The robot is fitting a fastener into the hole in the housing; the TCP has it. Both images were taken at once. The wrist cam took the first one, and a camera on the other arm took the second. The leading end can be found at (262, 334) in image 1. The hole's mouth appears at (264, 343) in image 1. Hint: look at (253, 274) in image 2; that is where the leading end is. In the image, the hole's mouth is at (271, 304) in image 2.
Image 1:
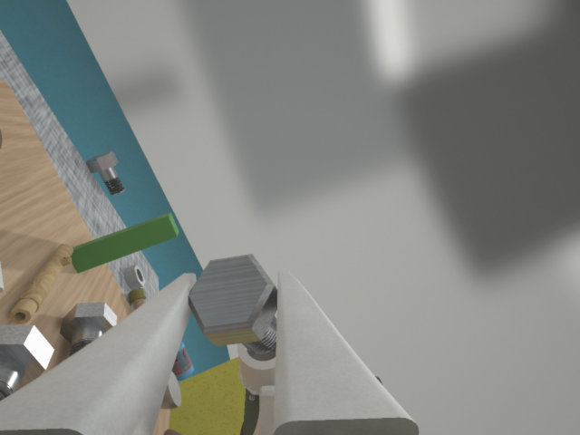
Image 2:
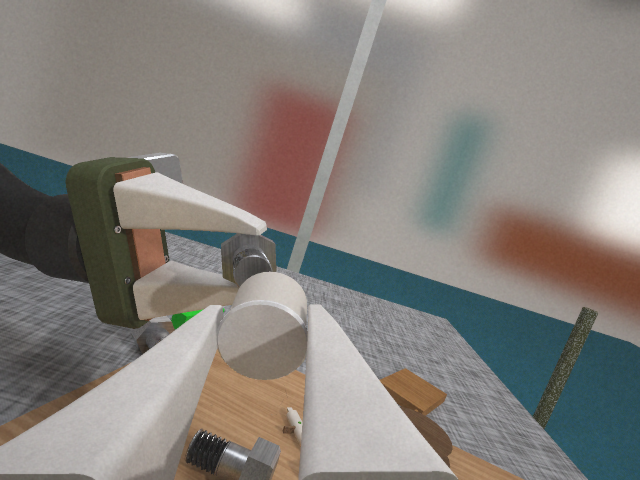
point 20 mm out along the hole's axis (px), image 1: (262, 323)
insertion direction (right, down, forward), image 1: [0.01, 0.78, 0.62]
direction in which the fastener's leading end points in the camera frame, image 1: [0.20, 0.60, 0.78]
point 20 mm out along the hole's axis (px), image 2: (276, 283)
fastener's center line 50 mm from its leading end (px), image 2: (247, 256)
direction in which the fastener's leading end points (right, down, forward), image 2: [0.24, 0.14, -0.96]
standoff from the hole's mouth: 28.1 mm
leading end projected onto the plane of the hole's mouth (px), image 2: (243, 302)
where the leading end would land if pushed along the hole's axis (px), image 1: (265, 363)

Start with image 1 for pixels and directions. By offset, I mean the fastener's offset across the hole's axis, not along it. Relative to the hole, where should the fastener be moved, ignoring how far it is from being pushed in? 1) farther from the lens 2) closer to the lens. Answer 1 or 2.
1

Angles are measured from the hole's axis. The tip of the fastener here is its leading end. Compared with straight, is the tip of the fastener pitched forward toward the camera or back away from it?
The tip is pitched back away from the camera.

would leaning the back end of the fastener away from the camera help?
yes

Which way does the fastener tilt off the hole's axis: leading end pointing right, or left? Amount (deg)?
right, 12.9°
